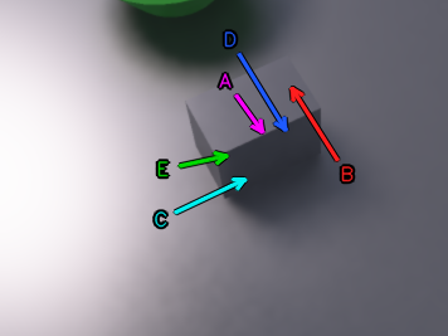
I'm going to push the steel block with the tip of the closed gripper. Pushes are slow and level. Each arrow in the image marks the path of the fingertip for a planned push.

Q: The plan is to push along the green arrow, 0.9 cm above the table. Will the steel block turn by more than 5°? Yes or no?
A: No
